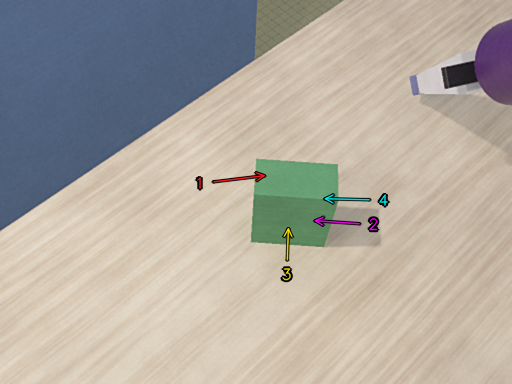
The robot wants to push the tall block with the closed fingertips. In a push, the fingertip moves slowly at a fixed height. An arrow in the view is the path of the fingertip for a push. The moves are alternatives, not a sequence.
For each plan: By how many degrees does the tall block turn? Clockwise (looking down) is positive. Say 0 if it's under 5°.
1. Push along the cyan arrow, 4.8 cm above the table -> 0
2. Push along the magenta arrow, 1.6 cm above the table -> 0
